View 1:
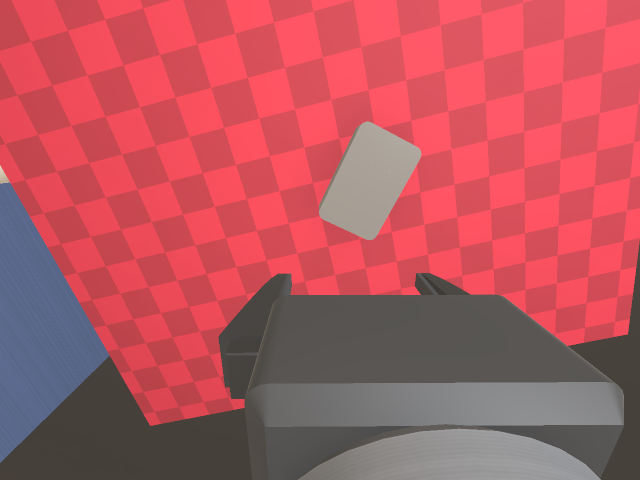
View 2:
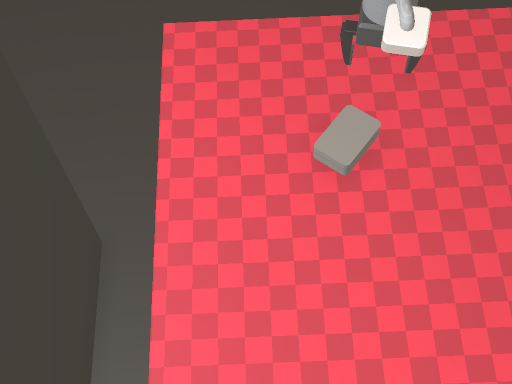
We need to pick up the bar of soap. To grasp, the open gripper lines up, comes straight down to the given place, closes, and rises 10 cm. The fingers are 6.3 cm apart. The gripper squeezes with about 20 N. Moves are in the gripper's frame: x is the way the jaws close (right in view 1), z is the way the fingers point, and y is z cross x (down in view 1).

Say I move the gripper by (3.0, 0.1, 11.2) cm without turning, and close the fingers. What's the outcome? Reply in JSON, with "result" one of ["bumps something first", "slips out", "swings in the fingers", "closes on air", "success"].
{"result": "bumps something first"}

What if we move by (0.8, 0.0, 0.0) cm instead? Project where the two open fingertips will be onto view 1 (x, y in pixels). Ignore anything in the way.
(307, 279) and (430, 279)

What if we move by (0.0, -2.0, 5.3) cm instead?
(298, 217) and (391, 217)

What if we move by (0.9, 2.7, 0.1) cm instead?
(309, 325) and (425, 324)

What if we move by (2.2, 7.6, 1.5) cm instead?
(331, 376) and (428, 376)

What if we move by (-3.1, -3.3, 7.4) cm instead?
(257, 193) and (343, 193)

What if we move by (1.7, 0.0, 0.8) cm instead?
(325, 272) and (441, 272)

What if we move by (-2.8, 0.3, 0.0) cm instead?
(237, 285) and (360, 284)

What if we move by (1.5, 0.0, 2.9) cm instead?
(320, 258) and (423, 258)
